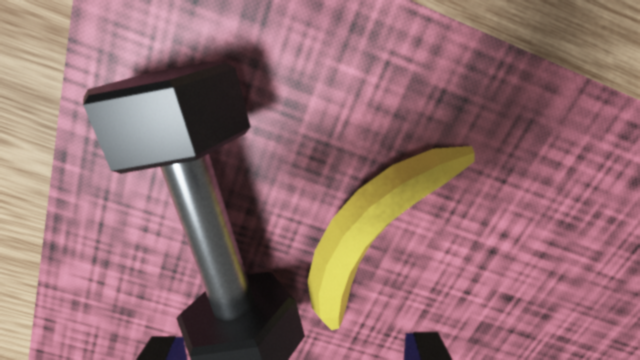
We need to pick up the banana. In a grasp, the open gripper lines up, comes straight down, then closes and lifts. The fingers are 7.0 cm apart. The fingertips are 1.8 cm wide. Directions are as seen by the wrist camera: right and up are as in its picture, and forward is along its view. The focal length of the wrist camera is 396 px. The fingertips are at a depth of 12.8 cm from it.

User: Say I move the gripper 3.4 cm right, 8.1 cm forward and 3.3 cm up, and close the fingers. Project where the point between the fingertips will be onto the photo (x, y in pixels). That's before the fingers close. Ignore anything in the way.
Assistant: (368, 225)

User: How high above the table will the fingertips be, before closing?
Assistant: 3.3 cm

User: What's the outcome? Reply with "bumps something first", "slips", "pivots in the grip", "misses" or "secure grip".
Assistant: misses

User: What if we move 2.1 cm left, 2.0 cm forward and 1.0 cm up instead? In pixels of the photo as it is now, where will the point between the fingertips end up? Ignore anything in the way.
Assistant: (241, 304)

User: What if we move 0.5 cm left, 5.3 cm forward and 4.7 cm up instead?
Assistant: (291, 200)
